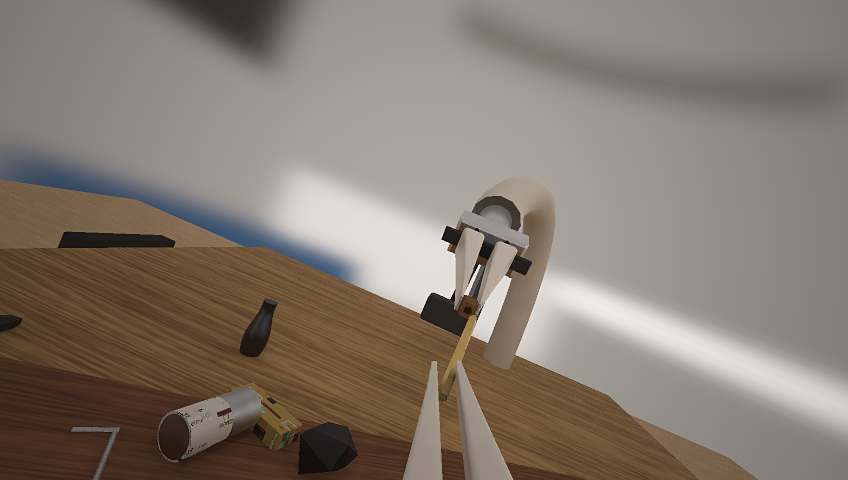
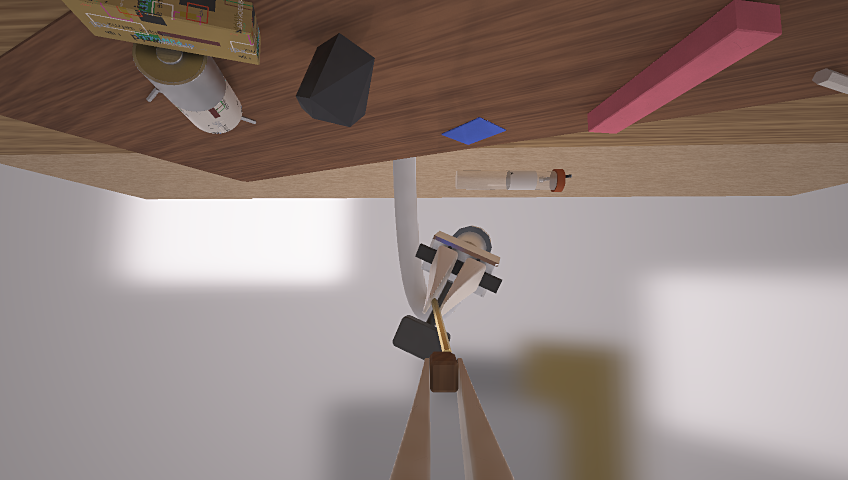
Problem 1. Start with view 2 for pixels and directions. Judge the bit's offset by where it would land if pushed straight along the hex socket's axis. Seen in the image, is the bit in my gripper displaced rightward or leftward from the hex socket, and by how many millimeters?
Rightward, 4 mm
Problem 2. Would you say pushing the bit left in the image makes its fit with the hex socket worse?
No
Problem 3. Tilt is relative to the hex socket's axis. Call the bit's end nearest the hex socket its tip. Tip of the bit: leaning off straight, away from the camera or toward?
Away
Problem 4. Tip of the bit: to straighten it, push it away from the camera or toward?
Toward
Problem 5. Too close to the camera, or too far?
Too far.
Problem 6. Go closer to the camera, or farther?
Closer.
